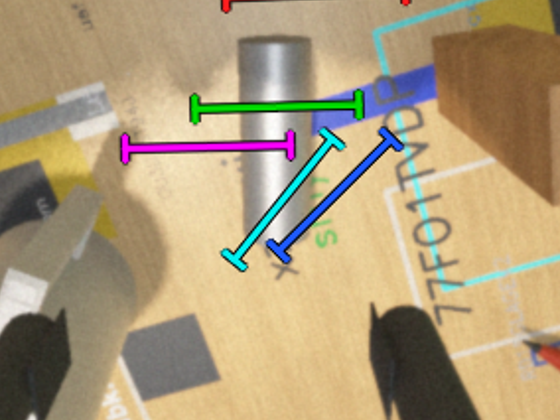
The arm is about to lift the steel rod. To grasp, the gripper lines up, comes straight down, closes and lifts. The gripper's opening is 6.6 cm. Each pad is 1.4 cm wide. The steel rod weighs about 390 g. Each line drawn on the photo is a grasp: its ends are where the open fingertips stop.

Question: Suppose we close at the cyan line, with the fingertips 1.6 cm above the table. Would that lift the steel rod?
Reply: No
